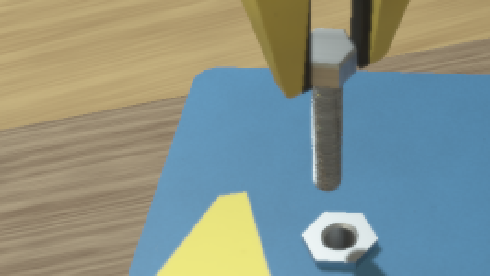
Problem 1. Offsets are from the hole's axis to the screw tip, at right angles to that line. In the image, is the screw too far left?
Yes
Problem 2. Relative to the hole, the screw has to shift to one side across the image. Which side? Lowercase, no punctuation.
right
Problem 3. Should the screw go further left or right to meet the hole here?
right
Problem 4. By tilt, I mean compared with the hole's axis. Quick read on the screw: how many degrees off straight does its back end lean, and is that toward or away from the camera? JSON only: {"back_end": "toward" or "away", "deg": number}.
{"back_end": "toward", "deg": 11}
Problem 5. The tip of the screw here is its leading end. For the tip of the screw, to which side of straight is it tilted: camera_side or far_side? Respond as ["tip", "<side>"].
["tip", "far_side"]
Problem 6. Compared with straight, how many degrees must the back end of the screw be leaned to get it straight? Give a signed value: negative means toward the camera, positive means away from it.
+11°
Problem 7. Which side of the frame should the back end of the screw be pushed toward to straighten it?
Left
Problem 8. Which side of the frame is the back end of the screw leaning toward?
Right
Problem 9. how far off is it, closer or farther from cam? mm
farther, 2 mm
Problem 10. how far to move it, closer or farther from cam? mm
closer, 2 mm
